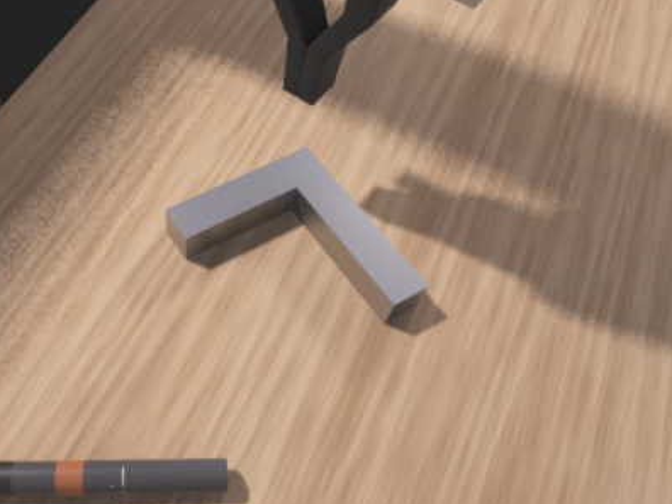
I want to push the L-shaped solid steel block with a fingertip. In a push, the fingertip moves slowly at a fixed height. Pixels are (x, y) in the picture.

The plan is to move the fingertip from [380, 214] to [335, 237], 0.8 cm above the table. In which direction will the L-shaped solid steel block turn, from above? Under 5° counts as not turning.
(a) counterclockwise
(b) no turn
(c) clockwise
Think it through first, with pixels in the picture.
In the picture, it goes mostly left.
The center of mass is at [298, 222].
The push's line passes below the center of mass.
Pushing left, below the center of mass, turns it clockwise.
Answer: c
